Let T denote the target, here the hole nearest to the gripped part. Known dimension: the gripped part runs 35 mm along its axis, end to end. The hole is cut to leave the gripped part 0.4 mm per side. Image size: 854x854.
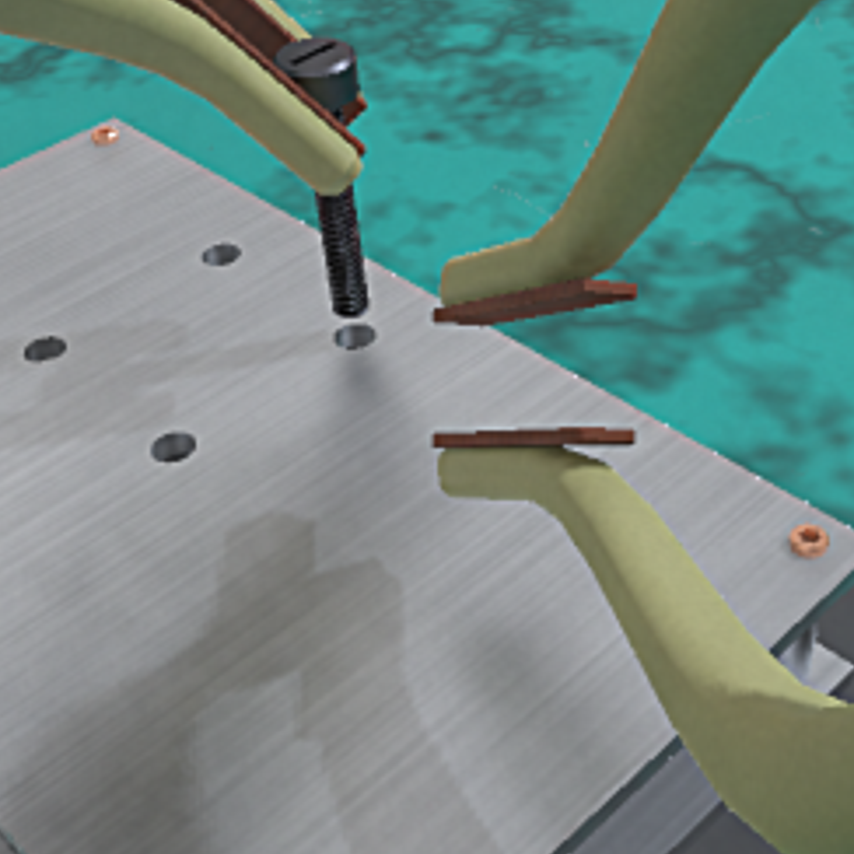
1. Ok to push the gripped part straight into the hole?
Yes. It's lined up and straight, so push it straight in.
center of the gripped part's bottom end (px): [351, 308]
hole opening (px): [355, 336]
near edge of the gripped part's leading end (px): [353, 319]
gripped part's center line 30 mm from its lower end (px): [319, 96]
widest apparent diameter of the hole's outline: 43 px
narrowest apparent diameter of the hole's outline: 26 px
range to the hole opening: 18.3 cm
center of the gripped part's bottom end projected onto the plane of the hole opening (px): [355, 335]
